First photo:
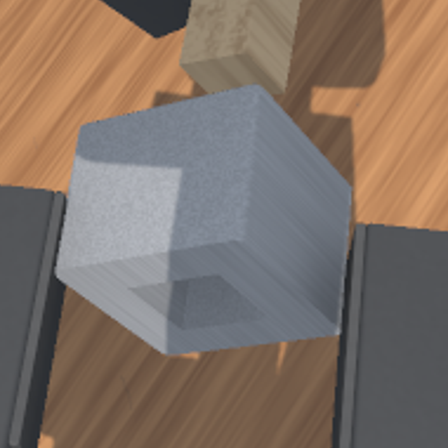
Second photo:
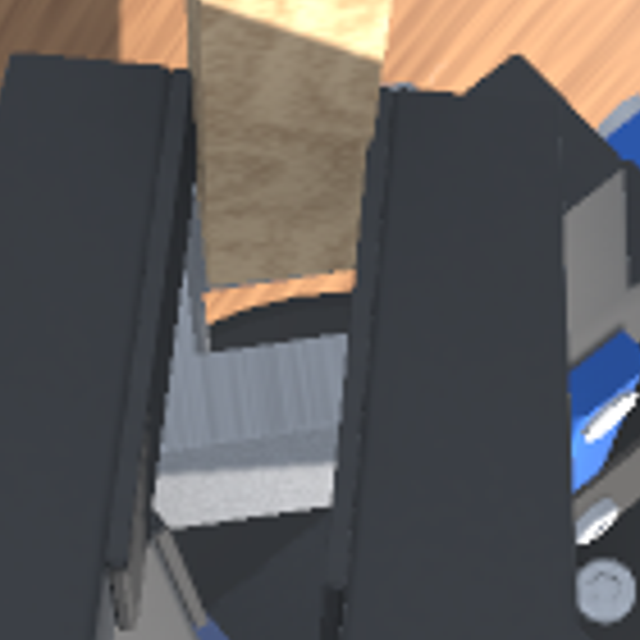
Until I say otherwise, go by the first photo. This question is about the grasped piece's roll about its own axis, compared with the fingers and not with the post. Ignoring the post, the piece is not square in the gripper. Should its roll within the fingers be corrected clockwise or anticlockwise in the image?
Clockwise
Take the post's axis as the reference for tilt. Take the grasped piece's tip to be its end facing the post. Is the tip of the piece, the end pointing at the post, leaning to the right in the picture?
No
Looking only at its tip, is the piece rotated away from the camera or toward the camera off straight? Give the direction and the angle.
Away from the camera, 5°
